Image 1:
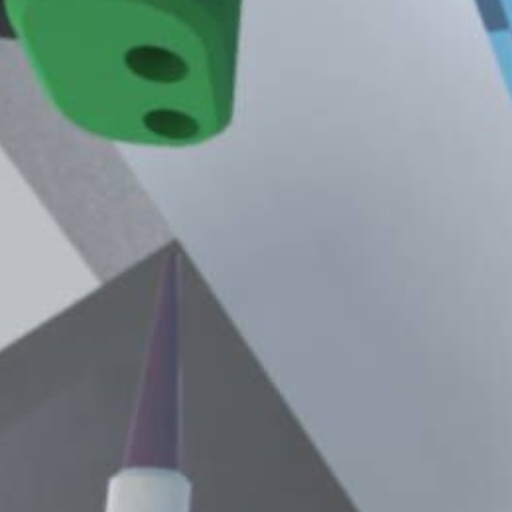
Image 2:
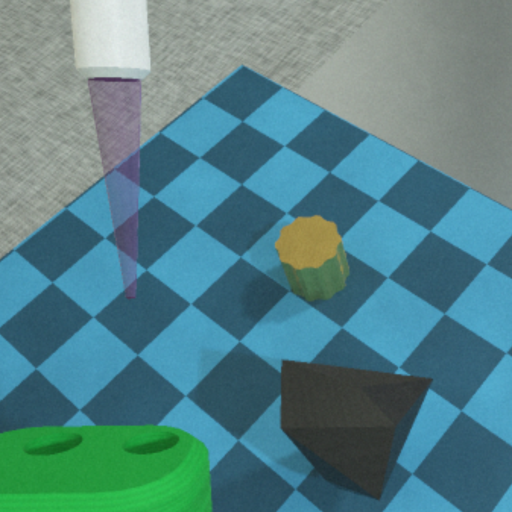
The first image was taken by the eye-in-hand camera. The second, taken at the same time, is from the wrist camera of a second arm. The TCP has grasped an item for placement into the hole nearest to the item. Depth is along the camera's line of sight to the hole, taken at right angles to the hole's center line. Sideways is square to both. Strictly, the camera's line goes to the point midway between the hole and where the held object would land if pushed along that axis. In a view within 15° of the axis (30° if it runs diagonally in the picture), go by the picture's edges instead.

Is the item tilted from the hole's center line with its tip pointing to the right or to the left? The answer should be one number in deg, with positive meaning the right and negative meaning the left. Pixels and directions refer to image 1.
0
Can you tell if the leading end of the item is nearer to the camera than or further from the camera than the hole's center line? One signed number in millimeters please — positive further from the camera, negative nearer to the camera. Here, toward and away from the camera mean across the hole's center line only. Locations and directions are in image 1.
-2.1
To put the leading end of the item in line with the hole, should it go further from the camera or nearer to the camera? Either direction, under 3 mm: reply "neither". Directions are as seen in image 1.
neither
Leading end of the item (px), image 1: [173, 253]
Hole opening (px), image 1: [171, 124]
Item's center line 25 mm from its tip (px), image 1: [151, 473]
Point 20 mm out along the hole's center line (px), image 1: [156, 280]
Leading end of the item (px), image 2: [131, 297]
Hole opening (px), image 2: [151, 442]
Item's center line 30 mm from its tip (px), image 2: [111, 32]
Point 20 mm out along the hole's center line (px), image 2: [139, 278]
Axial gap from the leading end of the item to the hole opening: 17.4 mm
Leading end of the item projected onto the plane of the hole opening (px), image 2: [141, 436]
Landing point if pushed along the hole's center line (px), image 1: [186, 118]
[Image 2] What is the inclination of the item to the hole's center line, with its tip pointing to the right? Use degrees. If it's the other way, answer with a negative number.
0
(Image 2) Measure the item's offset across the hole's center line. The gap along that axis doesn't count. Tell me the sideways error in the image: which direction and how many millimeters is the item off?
Left, 1.1 mm
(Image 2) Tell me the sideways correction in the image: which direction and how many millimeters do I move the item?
Right, 1.1 mm
